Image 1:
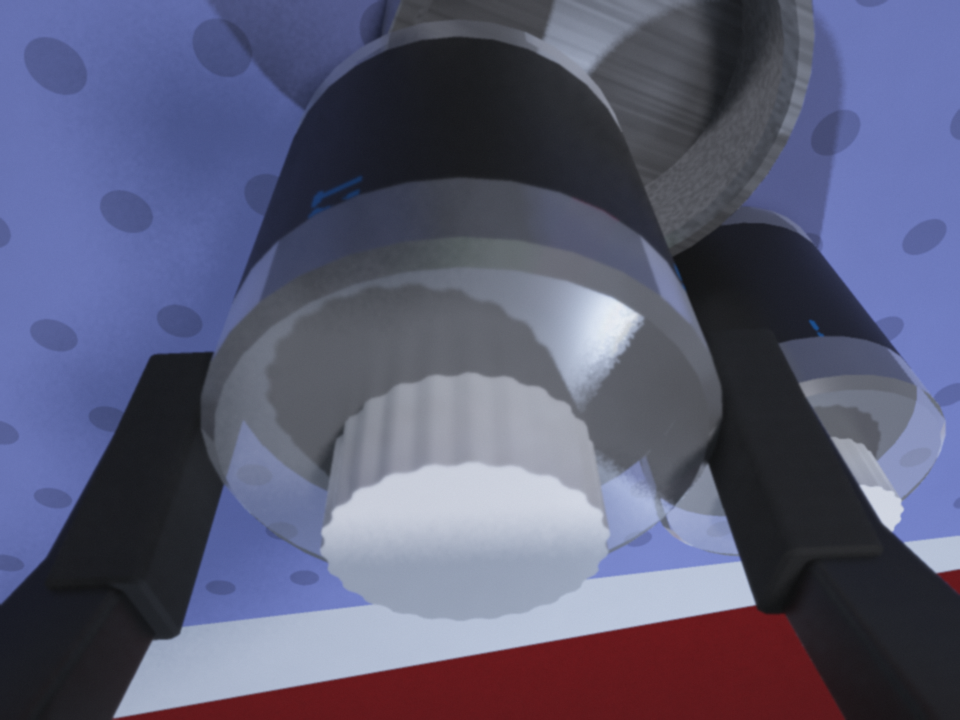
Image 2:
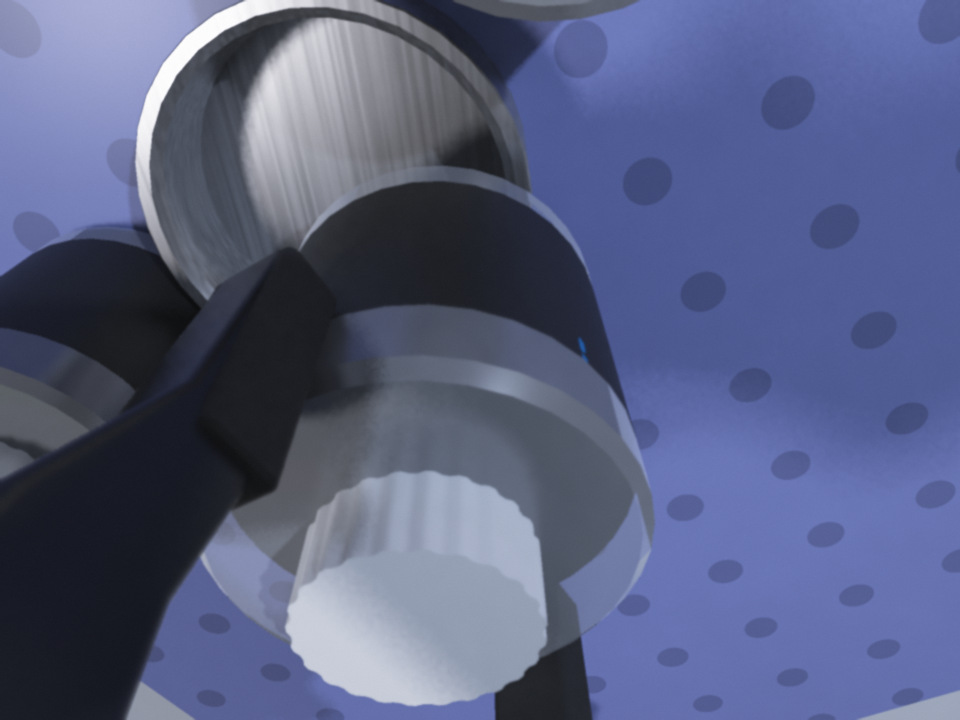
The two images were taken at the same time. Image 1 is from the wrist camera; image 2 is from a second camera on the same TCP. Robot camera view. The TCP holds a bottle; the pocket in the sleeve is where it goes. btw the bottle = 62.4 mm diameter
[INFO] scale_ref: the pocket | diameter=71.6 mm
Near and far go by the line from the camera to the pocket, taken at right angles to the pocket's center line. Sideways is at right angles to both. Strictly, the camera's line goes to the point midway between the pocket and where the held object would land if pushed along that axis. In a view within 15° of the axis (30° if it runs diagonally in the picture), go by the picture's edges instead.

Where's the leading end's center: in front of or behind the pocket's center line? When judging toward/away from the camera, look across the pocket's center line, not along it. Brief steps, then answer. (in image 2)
Image 2: leading end at [442, 307], pocket at [335, 210]
Image 1: leading end at [460, 190], pocket at [596, 111]
Let g be the gap along the axis, d the offset away from image 2's camera, and s the offset to the right in image 2
s ≈ 27.2 mm
In image 2 it looks 6.0 mm out along the axis: 0.4 g + 0.89 d - 0.21 s = 6.0
In image 1 it looks 0.0 mm out along the axis: 0.46 g - 0.87 d + 0.18 s = 0.0
Solving: g = 7.7 mm, d = 9.7 mm
So: Behind
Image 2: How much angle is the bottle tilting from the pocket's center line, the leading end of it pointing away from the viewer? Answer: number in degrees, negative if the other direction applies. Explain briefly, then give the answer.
Leading end at [442, 307]
50 mm back along its center line: [429, 474]
If it were straight, that would be at [419, 461]
The difference has a component of 9.3 px away from the viewer
At about 5.13 px/mm, that's 9.3 / 5.13 = 1.8 mm
Its back end leans asin(1.8 / 50) = 2° that way, so its leading end points toward the viewer
So: -2
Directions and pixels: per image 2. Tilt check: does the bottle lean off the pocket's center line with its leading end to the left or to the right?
Left
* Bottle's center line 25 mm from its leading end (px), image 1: [461, 268]
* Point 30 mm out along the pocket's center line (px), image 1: [635, 191]
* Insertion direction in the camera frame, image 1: [-0.09, -0.68, 0.73]
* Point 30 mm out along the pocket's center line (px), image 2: [300, 270]
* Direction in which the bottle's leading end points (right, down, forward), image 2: [-0.01, -0.57, 0.82]
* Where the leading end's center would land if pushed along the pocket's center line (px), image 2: [444, 290]
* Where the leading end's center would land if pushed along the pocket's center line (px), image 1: [457, 171]
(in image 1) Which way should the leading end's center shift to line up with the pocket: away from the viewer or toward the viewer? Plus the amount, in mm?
Toward, 2.5 mm
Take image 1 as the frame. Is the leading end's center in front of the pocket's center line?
No
